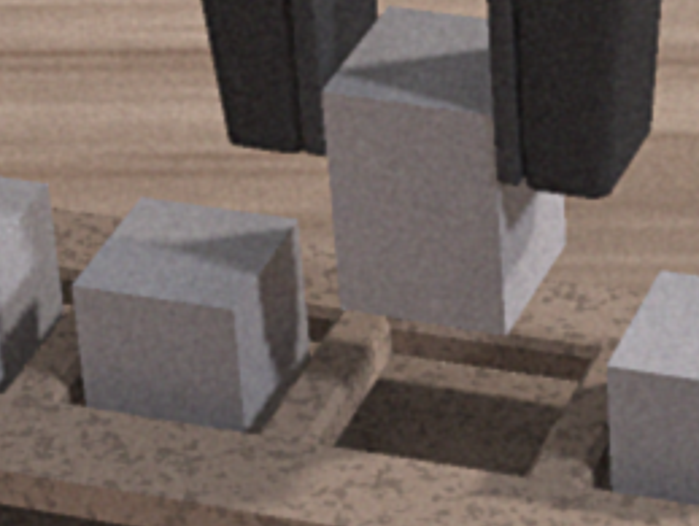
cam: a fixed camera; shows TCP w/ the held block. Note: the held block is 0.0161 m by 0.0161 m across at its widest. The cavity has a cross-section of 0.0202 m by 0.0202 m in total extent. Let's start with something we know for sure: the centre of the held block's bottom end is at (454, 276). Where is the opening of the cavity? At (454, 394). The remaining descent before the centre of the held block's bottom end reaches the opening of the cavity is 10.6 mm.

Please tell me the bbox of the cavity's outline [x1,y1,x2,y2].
[312, 320, 592, 471]

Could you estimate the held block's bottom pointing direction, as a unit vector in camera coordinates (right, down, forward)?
[0.06, 0.86, 0.50]

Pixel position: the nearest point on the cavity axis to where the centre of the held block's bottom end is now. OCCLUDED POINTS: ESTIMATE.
(447, 297)

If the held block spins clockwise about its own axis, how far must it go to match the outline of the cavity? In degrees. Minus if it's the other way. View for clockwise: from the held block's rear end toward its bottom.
-1

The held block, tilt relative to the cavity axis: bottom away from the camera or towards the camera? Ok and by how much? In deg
0°

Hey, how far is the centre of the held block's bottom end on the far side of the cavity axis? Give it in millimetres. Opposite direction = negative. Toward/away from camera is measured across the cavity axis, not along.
3

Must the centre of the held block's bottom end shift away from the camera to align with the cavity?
No

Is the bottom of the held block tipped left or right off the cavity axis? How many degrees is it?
0°

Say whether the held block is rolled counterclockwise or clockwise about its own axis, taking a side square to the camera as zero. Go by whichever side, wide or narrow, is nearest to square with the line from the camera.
Clockwise
